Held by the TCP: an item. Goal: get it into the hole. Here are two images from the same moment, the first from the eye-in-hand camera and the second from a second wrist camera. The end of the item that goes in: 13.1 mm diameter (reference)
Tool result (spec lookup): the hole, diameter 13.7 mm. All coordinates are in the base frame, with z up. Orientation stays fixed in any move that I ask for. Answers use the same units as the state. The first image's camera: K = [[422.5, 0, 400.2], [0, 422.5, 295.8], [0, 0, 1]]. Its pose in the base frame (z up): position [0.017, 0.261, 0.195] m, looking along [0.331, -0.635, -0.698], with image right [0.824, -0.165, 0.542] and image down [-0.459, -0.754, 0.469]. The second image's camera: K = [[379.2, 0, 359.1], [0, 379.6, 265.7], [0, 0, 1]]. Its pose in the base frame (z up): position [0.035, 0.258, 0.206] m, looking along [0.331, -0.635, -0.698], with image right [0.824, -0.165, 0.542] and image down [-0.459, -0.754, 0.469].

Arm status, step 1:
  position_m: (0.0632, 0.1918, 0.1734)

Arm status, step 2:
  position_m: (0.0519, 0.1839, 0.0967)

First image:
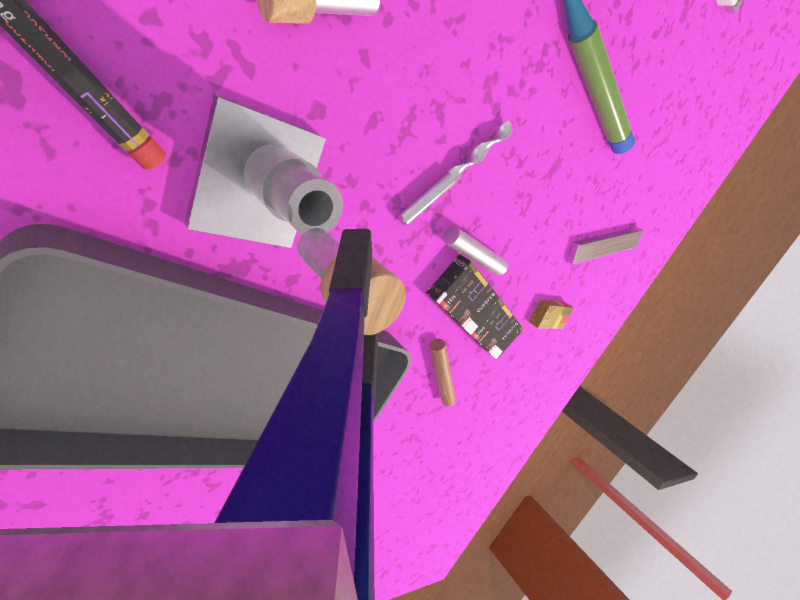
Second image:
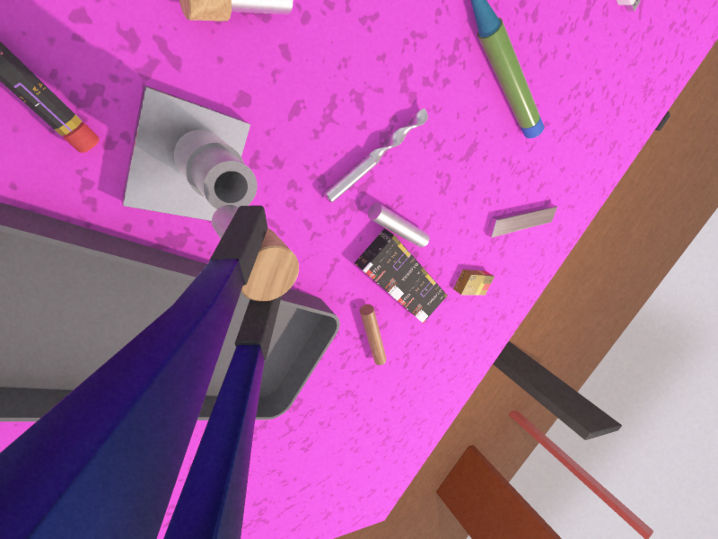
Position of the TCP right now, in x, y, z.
(0.0519, 0.1839, 0.0967)
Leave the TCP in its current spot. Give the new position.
(0.0519, 0.1839, 0.0967)
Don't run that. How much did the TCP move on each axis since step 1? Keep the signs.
(-0.0113, -0.0079, -0.0767)
